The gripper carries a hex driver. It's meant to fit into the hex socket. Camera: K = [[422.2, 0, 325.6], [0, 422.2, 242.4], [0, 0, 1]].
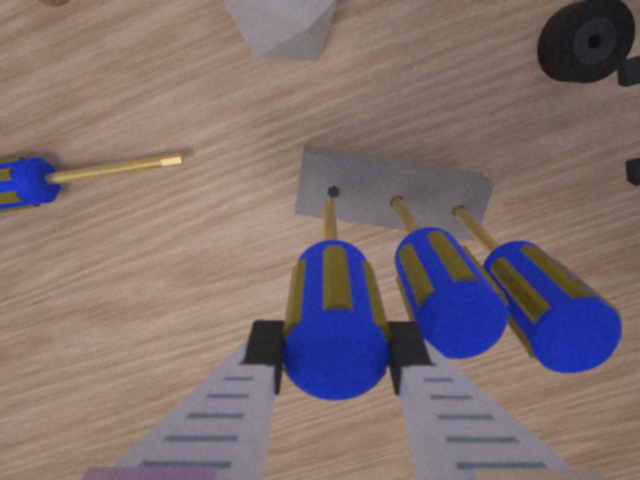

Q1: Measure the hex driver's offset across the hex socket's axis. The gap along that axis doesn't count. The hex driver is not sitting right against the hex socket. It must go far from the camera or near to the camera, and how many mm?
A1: Near to the camera, by 2 mm.
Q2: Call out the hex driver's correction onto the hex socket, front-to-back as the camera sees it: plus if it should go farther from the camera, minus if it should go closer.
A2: -2 mm
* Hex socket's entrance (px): [333, 192]
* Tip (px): [329, 203]
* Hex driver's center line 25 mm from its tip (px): [329, 222]
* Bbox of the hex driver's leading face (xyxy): [323, 197, 334, 208]
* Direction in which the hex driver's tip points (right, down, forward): [-0.01, -0.39, 0.92]
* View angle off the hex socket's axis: 16.0°
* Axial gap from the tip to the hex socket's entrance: 11 mm
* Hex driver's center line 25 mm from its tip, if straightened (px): [329, 222]
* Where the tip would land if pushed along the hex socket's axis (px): [328, 196]
